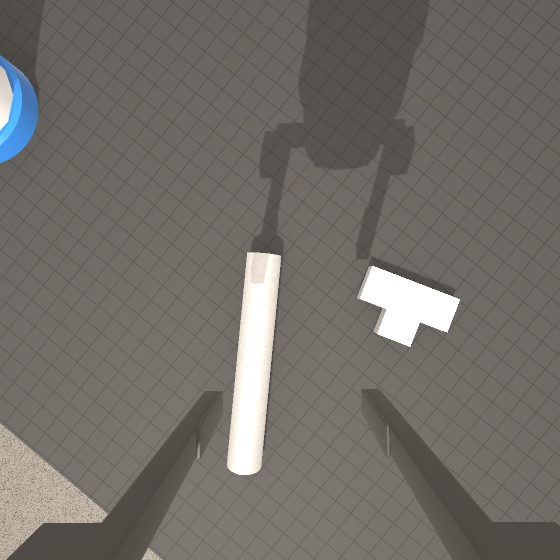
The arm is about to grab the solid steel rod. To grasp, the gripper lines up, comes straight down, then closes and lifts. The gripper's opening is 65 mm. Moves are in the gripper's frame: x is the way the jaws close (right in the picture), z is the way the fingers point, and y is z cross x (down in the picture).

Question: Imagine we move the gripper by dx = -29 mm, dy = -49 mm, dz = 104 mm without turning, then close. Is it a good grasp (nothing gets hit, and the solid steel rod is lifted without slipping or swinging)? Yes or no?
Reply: No

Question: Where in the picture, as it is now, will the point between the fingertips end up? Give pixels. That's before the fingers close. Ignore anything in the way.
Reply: (252, 292)

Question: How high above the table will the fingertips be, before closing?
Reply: 11 mm

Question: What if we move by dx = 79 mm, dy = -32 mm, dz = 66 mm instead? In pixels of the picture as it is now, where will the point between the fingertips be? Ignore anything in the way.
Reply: (408, 316)

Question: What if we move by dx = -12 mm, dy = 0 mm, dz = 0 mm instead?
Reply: (267, 402)
